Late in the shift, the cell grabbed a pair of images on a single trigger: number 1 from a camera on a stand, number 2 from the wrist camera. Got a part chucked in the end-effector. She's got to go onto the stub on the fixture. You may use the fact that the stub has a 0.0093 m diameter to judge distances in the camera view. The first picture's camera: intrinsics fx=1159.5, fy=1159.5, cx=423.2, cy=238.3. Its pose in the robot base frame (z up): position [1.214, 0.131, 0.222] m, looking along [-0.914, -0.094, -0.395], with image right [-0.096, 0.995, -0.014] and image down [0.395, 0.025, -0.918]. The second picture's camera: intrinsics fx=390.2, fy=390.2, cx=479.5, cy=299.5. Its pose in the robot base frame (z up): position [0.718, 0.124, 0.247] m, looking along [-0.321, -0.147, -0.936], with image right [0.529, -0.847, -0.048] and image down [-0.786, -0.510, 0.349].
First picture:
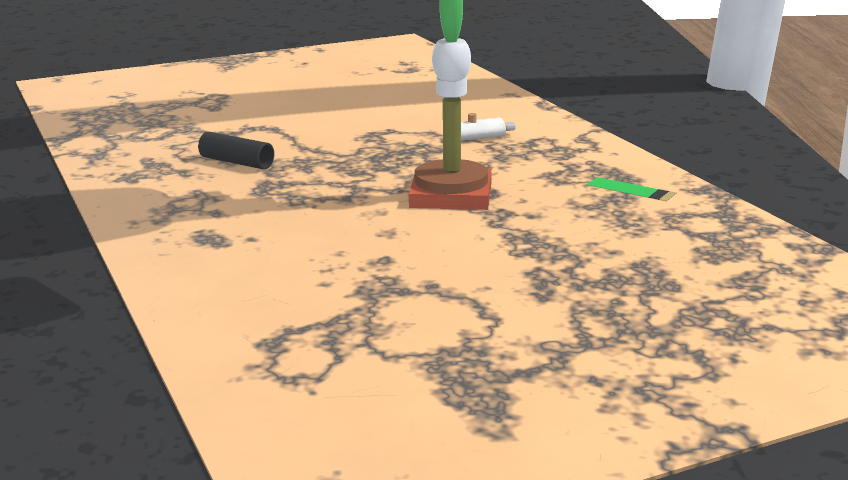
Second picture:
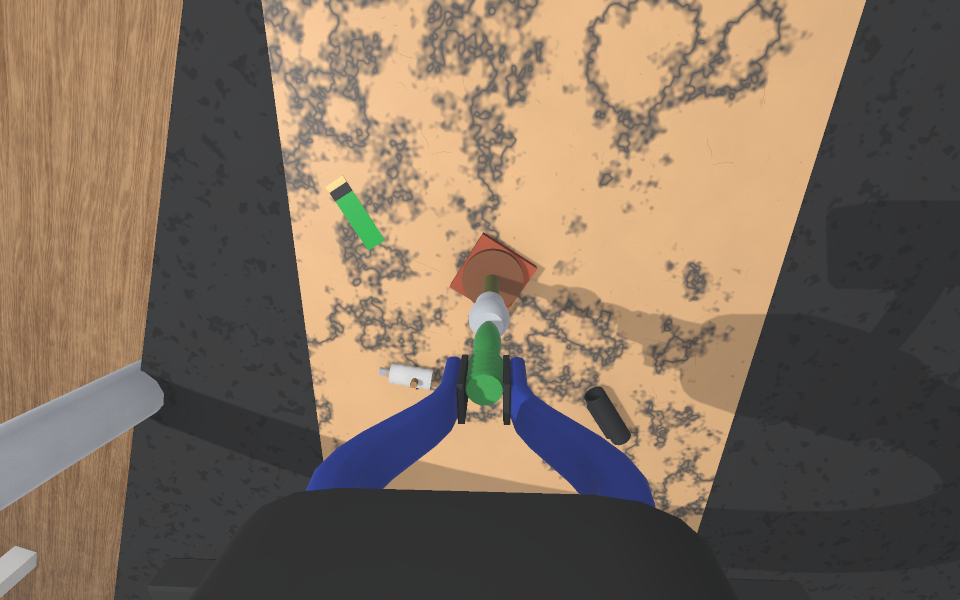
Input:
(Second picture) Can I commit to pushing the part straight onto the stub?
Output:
Yes. It's lined up and straight, so slide it straight on.

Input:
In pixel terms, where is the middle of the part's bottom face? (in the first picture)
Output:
(451, 93)

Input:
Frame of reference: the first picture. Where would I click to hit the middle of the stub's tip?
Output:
(451, 96)

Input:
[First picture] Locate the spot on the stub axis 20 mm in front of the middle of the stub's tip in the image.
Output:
(451, 57)

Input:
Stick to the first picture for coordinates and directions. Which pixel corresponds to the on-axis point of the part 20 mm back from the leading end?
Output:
(451, 54)

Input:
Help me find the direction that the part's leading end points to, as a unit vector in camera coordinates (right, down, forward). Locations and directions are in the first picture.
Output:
[0.01, 0.92, 0.40]

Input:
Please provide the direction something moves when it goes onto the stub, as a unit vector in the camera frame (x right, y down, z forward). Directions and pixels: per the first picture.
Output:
[0.01, 0.92, 0.40]

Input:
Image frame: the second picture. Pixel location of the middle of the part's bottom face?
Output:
(489, 305)

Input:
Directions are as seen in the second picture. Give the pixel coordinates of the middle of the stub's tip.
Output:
(490, 303)

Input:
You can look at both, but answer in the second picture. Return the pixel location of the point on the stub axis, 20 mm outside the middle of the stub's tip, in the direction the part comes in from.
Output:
(489, 319)

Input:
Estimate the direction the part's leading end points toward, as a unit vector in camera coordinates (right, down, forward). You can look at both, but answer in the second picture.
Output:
[0.05, -0.35, 0.94]

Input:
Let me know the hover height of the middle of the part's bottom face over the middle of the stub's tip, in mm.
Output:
1.7 mm

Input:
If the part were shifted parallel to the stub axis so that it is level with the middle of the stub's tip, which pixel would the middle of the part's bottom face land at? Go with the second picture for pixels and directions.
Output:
(490, 303)

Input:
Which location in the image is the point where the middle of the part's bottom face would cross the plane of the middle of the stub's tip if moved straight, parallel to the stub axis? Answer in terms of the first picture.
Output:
(451, 96)
